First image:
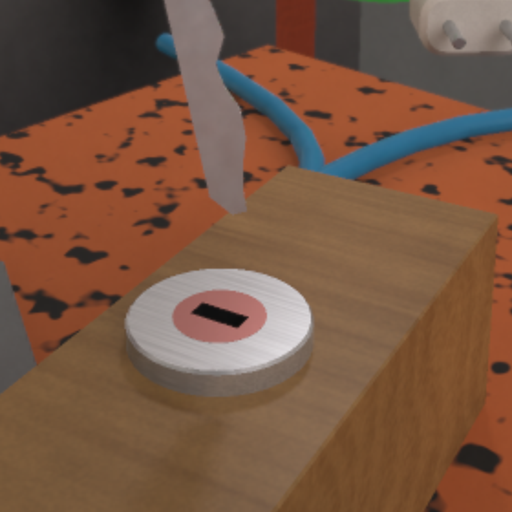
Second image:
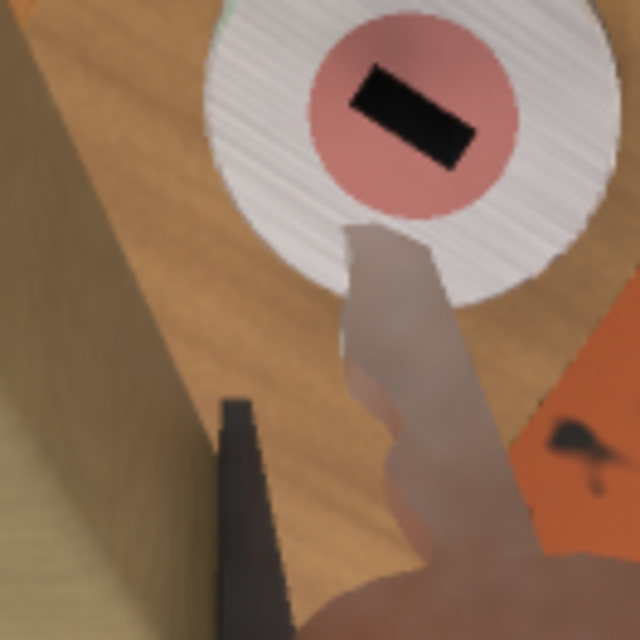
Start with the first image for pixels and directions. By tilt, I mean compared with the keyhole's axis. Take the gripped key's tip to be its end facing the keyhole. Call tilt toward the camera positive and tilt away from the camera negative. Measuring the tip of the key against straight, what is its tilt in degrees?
+7°

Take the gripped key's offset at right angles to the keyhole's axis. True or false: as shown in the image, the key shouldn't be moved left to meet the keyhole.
False

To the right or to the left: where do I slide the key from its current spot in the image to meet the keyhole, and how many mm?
To the left, 2.8 mm

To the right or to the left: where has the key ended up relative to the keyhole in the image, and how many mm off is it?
To the right, 2.8 mm

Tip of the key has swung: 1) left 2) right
2

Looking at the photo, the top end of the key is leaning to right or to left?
left

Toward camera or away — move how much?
1.9 mm toward the camera.

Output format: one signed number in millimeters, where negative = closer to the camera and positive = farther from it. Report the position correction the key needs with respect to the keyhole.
-1.9

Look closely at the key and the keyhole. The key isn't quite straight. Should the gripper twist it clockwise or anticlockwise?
clockwise
